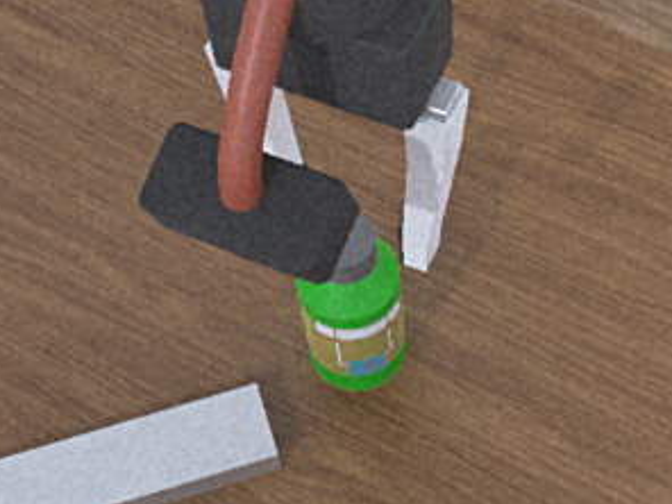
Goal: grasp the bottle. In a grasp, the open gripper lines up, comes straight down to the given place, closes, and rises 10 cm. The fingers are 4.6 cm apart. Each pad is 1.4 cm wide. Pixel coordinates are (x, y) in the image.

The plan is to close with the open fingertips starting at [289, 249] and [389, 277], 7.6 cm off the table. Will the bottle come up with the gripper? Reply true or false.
true
